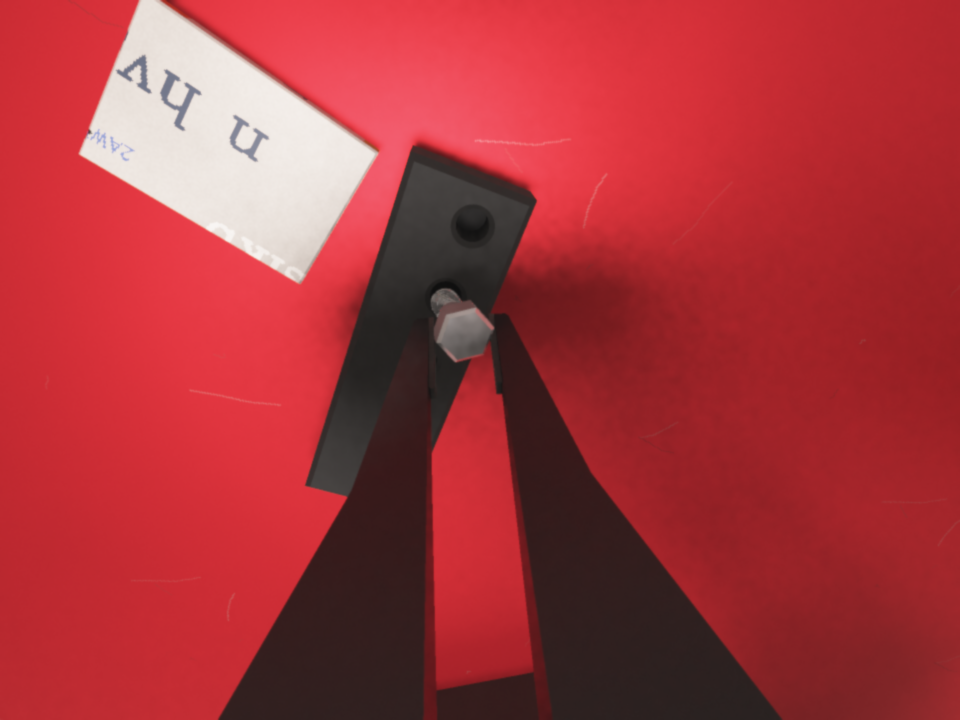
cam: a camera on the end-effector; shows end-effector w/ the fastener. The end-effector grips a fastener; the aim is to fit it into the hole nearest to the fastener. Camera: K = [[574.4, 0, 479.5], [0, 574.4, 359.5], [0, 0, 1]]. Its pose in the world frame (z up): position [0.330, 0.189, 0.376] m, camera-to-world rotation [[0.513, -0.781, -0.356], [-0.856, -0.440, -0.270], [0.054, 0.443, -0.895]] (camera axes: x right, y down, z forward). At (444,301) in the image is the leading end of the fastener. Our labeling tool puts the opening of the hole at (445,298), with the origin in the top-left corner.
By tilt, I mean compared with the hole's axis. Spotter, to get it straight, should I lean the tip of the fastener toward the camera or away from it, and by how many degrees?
Toward the camera, 2°
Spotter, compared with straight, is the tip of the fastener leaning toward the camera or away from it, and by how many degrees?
Away from the camera, 2°
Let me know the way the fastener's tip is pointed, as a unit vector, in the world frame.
[-0.13, 0.15, -0.98]
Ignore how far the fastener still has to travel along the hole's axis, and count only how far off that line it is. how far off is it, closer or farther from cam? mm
farther, 1 mm
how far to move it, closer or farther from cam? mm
closer, 1 mm
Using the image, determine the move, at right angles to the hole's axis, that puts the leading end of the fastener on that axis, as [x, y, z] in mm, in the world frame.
[0.8, 0.1, 0.0]
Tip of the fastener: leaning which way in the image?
Left
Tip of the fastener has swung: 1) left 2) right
1
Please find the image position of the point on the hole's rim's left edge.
(429,298)
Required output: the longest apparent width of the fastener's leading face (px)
28 px
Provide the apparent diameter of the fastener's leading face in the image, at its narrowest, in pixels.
26 px
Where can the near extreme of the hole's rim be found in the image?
(445,282)
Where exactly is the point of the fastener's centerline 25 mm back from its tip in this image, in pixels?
(465,334)
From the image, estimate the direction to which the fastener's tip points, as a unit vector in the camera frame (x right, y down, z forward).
[-0.25, -0.40, 0.88]
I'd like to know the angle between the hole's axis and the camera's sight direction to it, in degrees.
20°
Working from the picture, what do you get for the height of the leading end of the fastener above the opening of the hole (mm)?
1 mm
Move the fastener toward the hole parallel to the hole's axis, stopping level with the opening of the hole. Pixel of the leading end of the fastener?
(444,300)
